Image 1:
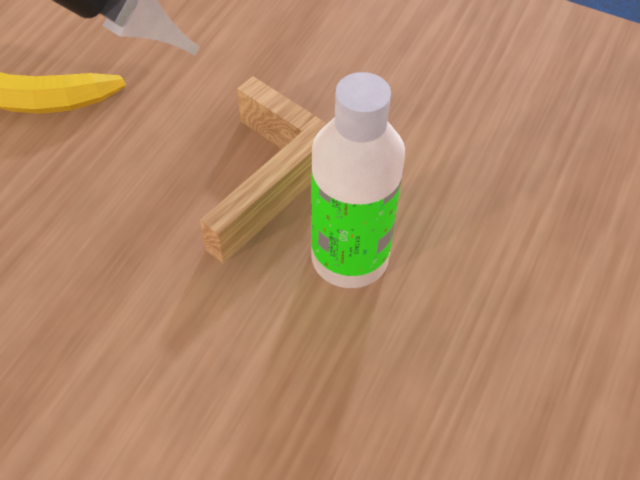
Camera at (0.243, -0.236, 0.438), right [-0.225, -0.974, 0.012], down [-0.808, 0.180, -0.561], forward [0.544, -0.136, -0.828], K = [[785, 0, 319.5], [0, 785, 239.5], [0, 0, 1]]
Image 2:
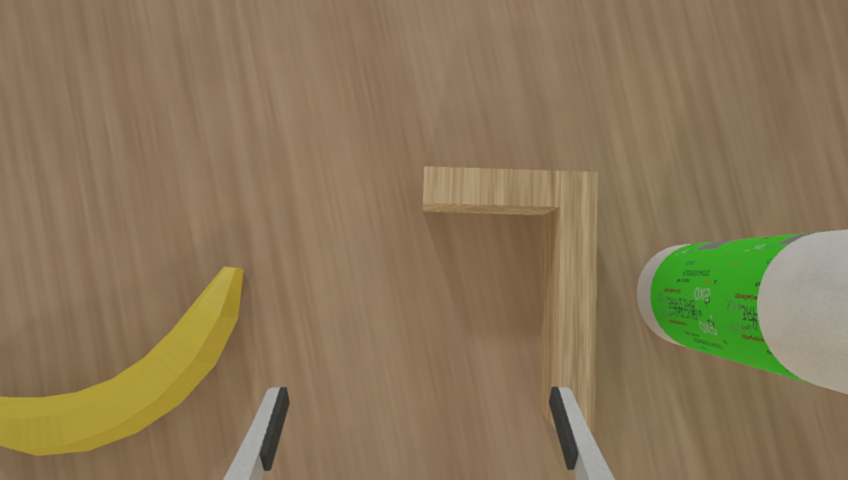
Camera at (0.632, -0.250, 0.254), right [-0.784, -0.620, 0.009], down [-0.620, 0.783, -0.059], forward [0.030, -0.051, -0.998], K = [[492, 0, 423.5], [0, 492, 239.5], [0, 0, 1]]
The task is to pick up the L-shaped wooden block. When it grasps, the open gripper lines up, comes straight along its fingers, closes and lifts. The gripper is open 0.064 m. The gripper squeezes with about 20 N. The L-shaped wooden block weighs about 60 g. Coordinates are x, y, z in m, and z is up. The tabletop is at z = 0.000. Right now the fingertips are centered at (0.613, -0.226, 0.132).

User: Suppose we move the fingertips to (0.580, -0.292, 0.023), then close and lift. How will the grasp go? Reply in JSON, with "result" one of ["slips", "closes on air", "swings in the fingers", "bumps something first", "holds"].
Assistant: {"result": "holds"}
